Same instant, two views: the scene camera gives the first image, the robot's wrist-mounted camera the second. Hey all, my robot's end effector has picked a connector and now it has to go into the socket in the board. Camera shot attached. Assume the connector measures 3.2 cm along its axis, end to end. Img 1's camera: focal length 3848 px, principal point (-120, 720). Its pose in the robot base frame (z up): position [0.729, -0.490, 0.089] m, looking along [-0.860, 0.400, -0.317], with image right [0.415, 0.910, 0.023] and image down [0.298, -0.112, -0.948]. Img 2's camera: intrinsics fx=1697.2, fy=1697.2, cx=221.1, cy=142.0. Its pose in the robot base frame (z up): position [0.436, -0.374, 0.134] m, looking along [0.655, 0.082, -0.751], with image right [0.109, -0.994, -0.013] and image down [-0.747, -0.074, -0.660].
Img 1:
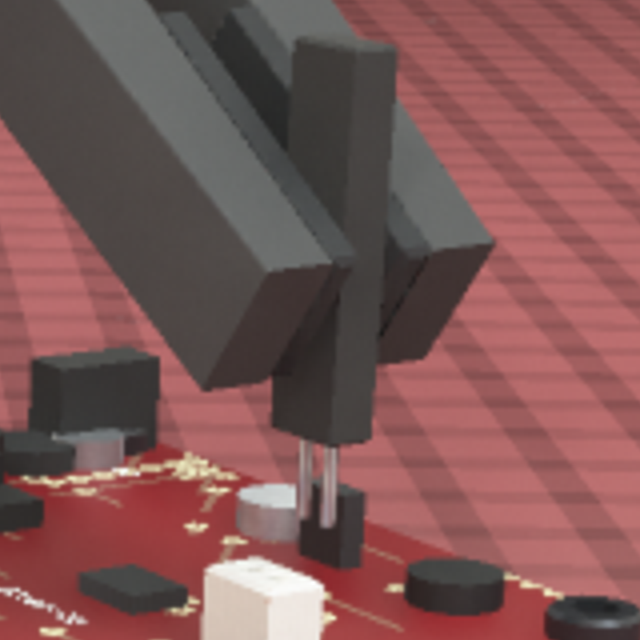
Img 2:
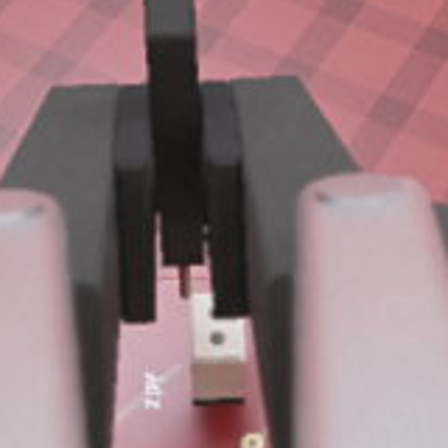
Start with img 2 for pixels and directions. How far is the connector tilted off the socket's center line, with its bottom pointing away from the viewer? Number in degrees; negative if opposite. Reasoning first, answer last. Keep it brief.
Bottom at (185, 281)
30 mm back along its center line: (170, 21)
If it were straight, that would be at (172, 21)
The difference has a component of 0.2 px away from the viewer
At about 10.18 px/mm, that's 0.2 / 10.18 = 0.0 mm
Its top leans asin(0.0 / 30) = 0° that way
Answer: 0

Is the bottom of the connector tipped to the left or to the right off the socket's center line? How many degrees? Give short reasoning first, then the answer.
Bottom at (185, 281)
30 mm back along its center line: (170, 21)
If it were straight, that would be at (172, 21)
The difference has a component of 2.4 px to the left
At about 14.47 px/mm, that's 2.4 / 14.47 = 0.2 mm
Its top leans asin(0.2 / 30) = 0° that way
Answer: 0 deg

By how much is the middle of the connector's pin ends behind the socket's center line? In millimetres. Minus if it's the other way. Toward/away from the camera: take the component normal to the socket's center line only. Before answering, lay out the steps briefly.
Img 2: bottom at (185, 281), socket at (217, 325)
Img 1: bottom at (314, 520), socket at (264, 572)
Let g be the gap along the axis, d the offset away from img 2's camera, and s the offset to the right in img 2
s ≈ -2.5 mm
In img 2 it looks 3.6 mm out along the axis: 0.58 g + 0.82 d + 0.01 s = 3.6
In img 1 it looks 3.6 mm out along the axis: 0.96 g - 0.21 d - 0.18 s = 3.6
Solving: g = 3.7 mm, d = 1.8 mm
Answer: 1.8
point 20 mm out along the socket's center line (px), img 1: (281, 276)
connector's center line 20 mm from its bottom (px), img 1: (334, 220)
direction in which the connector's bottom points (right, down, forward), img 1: [-0.03, 0.95, 0.31]
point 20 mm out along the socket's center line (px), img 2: (212, 169)
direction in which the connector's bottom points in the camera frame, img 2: [0.02, 0.66, 0.75]
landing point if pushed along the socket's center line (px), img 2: (186, 308)
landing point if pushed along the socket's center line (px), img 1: (311, 574)

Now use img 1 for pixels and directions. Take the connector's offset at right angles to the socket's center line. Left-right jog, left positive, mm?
3.1 mm
